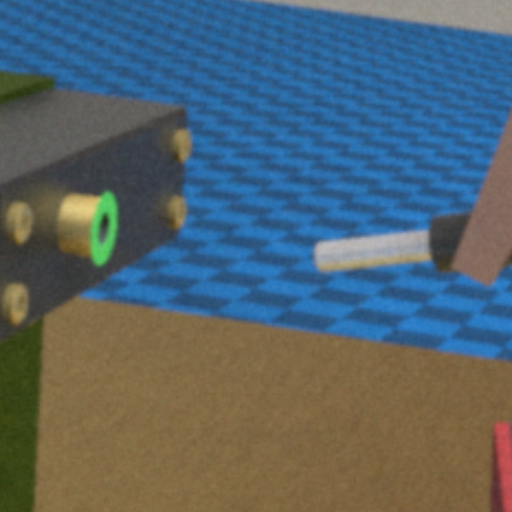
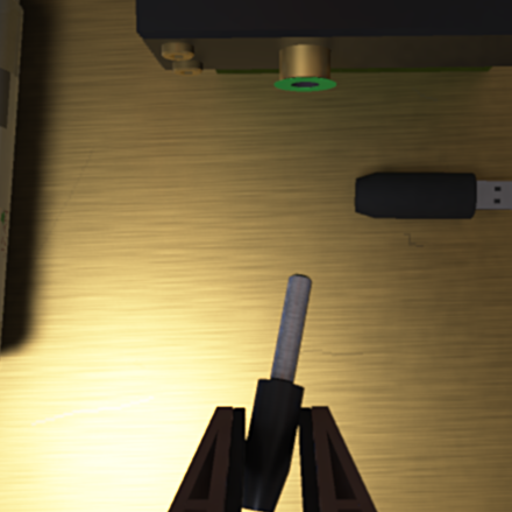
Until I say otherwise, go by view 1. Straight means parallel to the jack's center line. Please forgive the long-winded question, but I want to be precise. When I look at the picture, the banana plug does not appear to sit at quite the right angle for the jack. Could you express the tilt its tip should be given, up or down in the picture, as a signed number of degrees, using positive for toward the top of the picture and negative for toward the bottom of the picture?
+13°

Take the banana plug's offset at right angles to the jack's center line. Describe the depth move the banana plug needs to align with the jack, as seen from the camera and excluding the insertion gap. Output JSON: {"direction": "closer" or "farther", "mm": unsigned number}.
{"direction": "farther", "mm": 1}

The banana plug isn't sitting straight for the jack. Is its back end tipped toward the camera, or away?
Toward

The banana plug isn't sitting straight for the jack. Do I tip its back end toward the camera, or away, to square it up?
Away
